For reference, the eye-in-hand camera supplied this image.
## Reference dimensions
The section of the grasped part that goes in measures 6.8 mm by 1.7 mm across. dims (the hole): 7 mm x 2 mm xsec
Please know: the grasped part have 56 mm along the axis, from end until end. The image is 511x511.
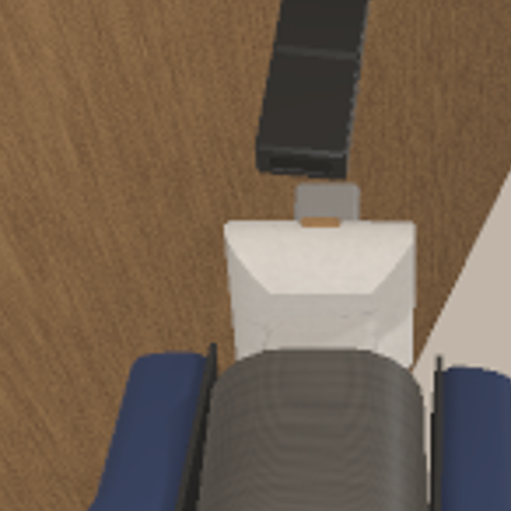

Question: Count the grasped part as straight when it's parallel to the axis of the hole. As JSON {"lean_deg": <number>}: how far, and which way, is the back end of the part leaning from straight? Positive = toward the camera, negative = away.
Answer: {"lean_deg": 15}
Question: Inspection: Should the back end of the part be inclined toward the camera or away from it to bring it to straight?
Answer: The back end should be inclined 15° away from the camera.
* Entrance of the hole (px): (300, 165)
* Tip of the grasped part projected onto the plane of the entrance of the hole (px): (330, 169)
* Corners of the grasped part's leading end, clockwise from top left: (295, 182), (359, 183), (359, 196), (296, 195)
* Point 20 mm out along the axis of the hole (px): (276, 320)
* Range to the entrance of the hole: 15.2 cm
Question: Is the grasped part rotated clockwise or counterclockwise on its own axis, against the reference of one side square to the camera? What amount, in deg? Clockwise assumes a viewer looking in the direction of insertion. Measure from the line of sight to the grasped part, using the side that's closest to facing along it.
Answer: 3° counterclockwise
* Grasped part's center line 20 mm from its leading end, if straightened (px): (305, 347)
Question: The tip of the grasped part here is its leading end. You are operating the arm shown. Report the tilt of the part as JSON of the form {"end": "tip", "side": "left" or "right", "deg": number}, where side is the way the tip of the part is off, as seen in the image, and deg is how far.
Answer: {"end": "tip", "side": "left", "deg": 3}
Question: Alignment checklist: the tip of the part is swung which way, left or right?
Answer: left
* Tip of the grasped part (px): (327, 189)
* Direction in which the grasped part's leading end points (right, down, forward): [-0.09, -0.68, 0.73]
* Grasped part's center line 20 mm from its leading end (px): (322, 314)
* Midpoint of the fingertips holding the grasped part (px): (327, 384)
